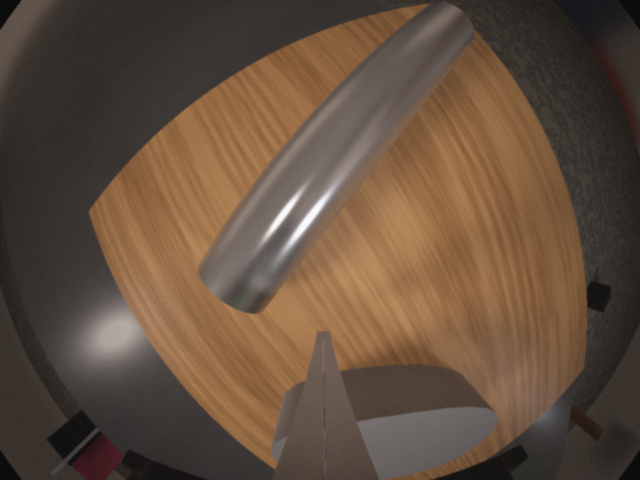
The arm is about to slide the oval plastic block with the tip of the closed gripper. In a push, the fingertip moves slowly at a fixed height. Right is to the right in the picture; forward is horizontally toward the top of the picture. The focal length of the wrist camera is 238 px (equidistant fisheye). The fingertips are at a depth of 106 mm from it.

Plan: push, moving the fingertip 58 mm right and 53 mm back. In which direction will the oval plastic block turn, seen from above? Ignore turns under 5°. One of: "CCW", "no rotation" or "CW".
CW

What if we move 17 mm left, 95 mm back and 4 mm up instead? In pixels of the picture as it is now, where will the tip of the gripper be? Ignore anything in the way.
(296, 455)
